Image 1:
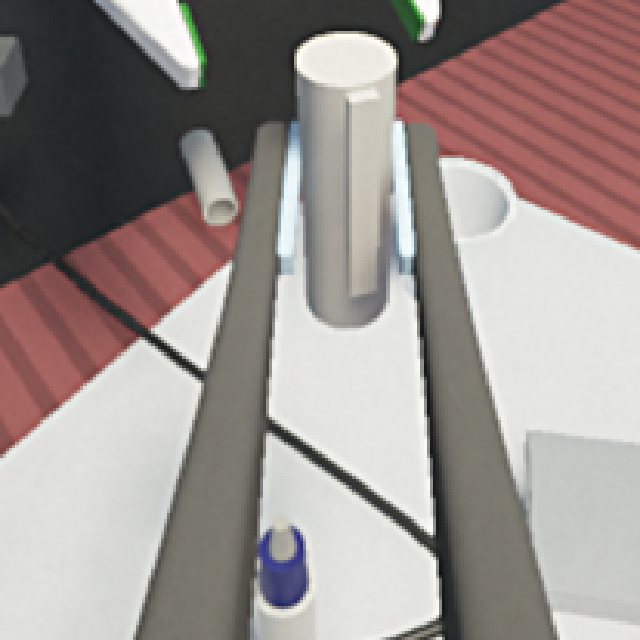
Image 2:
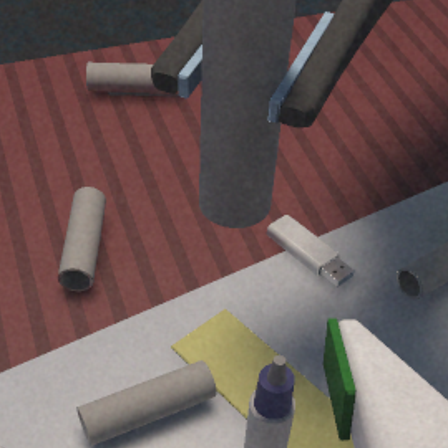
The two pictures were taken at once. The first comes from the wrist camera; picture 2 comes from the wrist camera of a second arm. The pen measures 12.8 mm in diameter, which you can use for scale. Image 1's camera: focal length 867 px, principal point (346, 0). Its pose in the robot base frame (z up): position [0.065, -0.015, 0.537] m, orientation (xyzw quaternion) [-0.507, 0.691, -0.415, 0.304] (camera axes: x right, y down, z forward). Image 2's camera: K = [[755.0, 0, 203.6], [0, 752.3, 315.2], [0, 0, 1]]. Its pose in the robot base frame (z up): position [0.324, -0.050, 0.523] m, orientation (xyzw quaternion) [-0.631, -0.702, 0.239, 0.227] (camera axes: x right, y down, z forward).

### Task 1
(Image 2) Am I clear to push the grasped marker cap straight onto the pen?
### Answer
Not yet. Move the grasped marker cap 1.70 cm right and 0.26 cm away from the camera. Then push it straight on.

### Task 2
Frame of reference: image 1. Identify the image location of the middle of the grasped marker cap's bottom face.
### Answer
(347, 297)

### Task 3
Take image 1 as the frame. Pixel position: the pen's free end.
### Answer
(280, 521)

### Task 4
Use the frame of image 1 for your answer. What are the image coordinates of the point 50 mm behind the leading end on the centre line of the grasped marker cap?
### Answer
(345, 96)

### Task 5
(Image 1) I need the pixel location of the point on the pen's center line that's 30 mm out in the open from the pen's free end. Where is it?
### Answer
(275, 439)

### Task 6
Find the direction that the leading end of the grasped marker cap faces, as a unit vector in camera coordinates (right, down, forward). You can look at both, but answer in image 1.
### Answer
[0.01, 0.88, 0.47]

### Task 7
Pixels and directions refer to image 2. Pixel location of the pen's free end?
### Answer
(279, 360)

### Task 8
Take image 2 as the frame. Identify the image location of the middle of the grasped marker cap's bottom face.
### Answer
(234, 203)

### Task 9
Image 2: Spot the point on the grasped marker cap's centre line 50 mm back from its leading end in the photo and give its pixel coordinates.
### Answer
(248, 9)

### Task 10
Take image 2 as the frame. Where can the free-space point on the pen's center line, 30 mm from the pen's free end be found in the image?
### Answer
(290, 298)

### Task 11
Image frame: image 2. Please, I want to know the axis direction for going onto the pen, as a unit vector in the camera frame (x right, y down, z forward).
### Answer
[-0.02, 0.62, 0.78]

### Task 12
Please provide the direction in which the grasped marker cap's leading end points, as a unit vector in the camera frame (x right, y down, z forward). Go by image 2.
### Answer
[-0.02, 0.62, 0.78]

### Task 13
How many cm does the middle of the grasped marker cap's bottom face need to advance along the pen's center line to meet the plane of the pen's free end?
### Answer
6.57 cm

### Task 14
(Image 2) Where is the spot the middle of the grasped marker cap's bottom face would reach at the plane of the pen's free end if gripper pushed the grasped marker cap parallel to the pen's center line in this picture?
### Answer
(224, 360)

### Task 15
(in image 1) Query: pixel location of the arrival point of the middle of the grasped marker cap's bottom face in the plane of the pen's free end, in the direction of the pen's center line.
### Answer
(347, 492)
